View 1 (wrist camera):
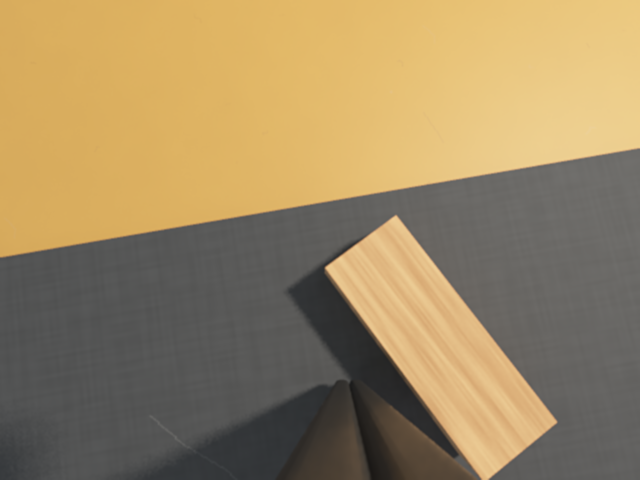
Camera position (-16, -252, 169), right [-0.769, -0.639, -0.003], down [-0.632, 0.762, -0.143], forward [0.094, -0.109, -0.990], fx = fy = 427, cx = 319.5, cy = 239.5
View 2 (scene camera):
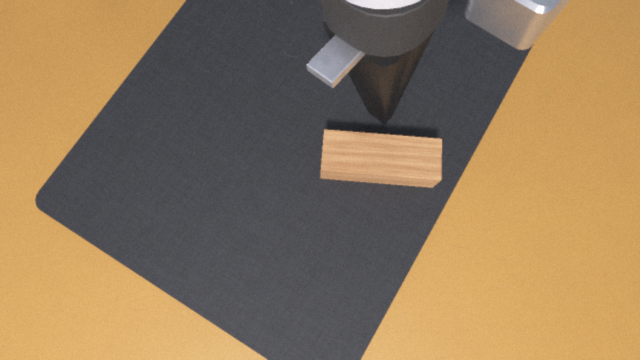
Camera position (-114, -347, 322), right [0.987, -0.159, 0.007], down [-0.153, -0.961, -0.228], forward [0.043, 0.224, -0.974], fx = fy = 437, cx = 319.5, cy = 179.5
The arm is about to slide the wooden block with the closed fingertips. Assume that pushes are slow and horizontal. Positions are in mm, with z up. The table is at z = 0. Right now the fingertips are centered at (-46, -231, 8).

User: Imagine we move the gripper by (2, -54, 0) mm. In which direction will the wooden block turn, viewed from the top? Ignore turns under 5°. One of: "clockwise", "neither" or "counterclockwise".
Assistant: clockwise
